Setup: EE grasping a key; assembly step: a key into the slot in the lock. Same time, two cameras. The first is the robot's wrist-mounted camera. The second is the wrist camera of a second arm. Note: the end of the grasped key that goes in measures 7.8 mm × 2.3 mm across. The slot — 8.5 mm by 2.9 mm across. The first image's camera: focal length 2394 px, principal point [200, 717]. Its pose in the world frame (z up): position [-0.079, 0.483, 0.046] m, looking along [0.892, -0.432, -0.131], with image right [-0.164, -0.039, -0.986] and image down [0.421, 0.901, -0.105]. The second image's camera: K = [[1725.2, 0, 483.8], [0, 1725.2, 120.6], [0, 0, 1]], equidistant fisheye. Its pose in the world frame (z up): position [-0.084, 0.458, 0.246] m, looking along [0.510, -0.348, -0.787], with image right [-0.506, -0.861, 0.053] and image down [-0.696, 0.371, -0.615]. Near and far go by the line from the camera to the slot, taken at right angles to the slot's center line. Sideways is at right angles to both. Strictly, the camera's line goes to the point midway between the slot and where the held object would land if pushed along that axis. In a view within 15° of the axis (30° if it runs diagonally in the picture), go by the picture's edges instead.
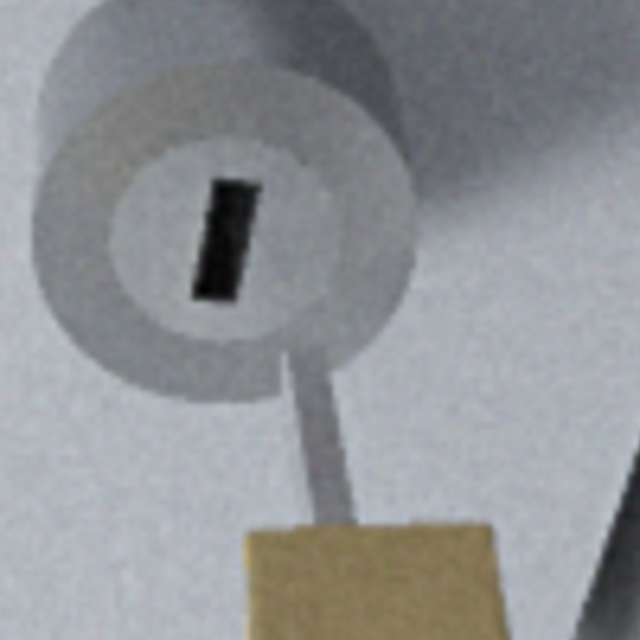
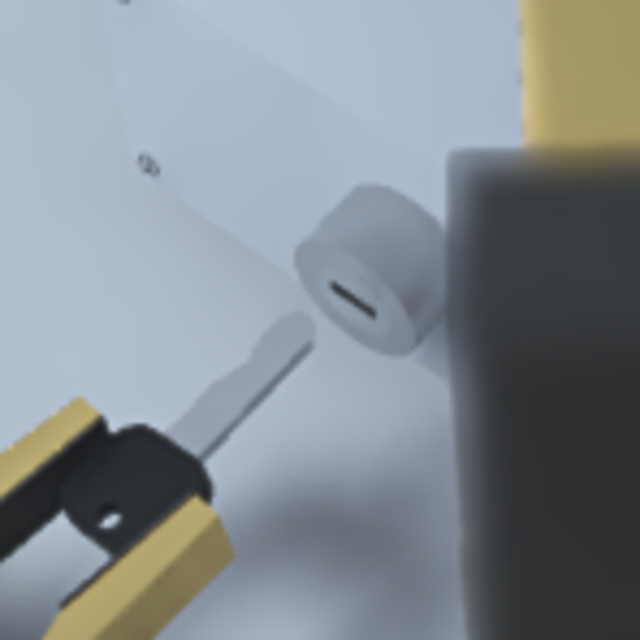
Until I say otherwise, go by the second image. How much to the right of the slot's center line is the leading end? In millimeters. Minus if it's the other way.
-3.2
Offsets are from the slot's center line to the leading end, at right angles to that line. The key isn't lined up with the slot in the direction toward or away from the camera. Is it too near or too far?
Too far
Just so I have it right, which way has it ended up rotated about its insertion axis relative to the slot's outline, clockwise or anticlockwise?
Anticlockwise
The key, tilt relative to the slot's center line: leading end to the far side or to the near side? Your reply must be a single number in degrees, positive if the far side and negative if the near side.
-3
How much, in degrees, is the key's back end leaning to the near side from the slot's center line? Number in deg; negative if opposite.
-3
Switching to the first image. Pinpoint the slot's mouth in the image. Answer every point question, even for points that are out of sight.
[225, 242]
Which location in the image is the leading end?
[299, 373]
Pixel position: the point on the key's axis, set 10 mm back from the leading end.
[317, 474]
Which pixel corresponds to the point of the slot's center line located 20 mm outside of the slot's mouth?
[239, 433]
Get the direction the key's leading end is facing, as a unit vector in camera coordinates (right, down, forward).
[-0.07, -0.68, 0.73]
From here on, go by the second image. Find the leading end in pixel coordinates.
[306, 318]
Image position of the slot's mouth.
[353, 300]
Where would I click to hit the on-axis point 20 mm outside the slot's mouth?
[266, 391]
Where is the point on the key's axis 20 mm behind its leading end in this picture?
[218, 409]
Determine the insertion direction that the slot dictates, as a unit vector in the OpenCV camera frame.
[0.59, -0.62, 0.52]
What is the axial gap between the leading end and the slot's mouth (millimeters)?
4.4 mm
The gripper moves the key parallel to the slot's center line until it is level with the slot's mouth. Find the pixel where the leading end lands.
[324, 299]
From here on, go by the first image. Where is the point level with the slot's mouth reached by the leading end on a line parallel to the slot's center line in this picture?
[295, 334]
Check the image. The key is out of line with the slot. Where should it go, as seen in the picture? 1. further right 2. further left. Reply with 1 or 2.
2
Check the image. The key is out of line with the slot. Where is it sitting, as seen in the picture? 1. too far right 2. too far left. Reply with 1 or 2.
1
